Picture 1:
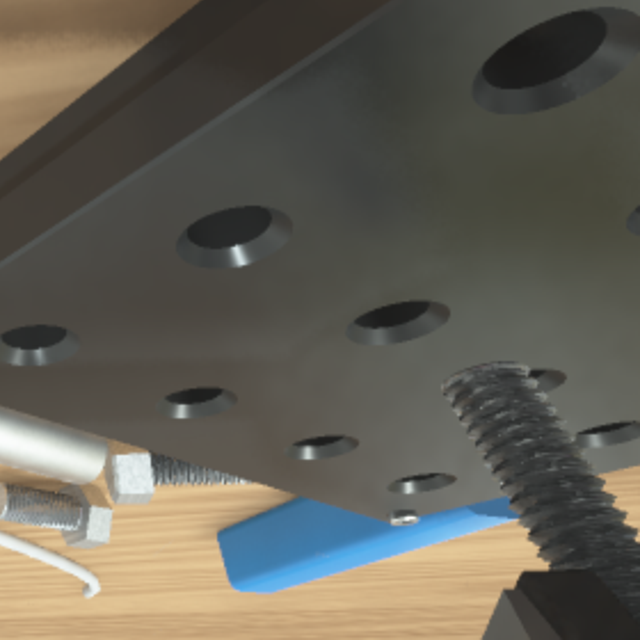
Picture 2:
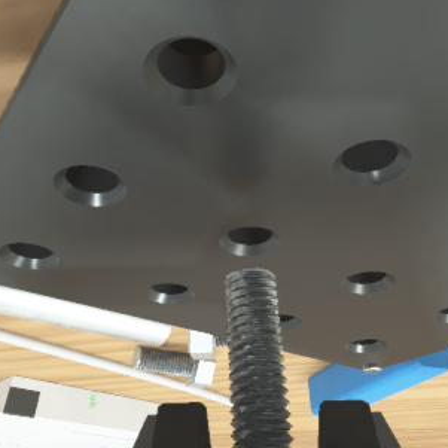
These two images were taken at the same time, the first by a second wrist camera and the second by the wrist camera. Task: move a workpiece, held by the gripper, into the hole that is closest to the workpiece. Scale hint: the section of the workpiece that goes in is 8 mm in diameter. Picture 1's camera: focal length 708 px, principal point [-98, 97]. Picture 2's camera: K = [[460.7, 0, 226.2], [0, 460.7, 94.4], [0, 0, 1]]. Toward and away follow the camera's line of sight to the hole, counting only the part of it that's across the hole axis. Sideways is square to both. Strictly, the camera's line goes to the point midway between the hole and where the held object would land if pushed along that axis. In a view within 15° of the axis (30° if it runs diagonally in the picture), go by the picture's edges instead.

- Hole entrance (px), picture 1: [397, 324]
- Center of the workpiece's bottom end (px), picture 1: [482, 377]
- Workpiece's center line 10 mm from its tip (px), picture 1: [550, 485]
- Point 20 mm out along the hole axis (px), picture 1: [494, 510]
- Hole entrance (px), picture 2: [250, 242]
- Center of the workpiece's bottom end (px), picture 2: [250, 276]
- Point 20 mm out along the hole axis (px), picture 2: [254, 363]
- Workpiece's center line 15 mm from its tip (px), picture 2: [258, 388]
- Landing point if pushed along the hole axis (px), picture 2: [247, 217]
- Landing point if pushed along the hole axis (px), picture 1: [429, 286]
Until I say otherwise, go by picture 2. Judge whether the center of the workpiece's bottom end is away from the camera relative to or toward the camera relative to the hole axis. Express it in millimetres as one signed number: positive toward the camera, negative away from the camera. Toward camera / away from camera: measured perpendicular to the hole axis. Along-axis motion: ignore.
9
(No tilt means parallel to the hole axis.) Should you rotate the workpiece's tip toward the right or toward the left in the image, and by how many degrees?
Toward the right, 2°
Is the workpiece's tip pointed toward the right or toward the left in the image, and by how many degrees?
Toward the left, 2°
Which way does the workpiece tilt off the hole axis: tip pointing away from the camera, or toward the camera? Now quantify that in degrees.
0°
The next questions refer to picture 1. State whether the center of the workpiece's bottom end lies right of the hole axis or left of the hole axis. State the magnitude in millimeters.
Right, 5 mm
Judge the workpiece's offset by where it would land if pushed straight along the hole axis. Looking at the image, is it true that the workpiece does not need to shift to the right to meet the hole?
Yes
